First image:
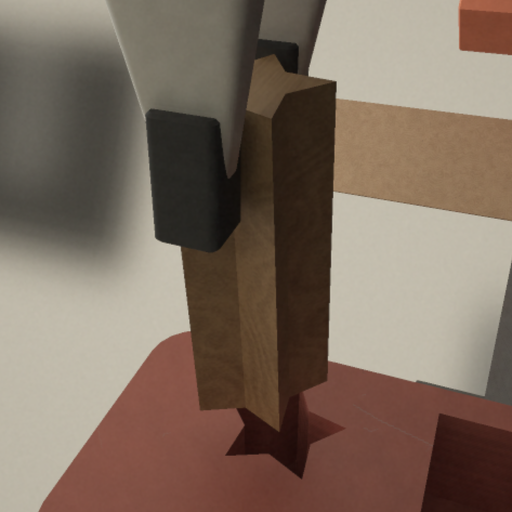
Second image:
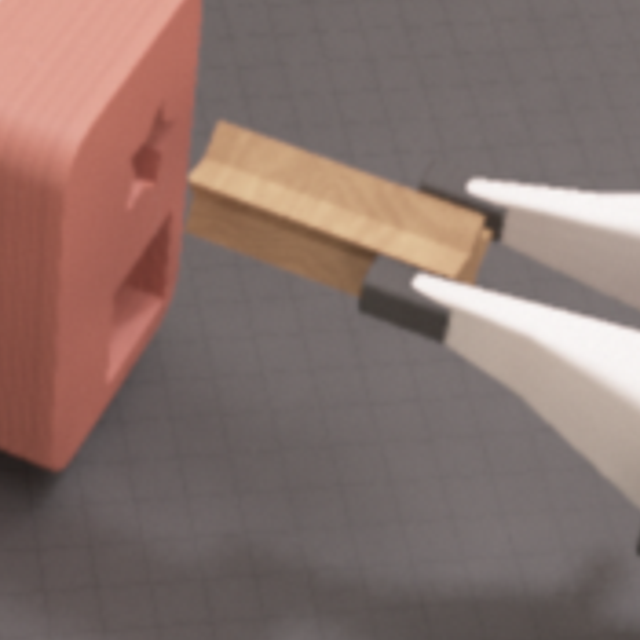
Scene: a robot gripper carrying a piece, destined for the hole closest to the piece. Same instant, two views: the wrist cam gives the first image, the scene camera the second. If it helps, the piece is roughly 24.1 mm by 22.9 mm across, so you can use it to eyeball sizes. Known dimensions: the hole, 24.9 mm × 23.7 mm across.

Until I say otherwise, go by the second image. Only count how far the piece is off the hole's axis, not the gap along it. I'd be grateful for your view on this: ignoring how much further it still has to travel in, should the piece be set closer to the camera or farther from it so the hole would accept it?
farther
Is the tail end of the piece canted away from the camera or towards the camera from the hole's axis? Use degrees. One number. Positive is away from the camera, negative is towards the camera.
-2
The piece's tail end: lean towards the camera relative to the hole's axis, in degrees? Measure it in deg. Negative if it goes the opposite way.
2
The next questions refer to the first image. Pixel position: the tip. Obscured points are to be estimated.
(258, 380)
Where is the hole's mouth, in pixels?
(280, 426)
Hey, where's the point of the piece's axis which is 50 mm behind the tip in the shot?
(247, 134)
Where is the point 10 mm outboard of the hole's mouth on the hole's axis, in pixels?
(281, 390)
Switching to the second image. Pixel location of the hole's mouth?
(150, 154)
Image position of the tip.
(208, 175)
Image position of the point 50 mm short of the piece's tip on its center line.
(433, 258)
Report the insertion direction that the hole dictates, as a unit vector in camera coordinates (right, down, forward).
[-0.89, -0.34, 0.32]
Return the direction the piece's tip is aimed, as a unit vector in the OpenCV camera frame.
[-0.88, -0.33, 0.35]
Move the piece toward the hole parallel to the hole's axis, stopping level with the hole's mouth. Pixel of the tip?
(145, 151)
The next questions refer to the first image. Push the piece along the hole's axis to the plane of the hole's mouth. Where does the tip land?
(259, 433)
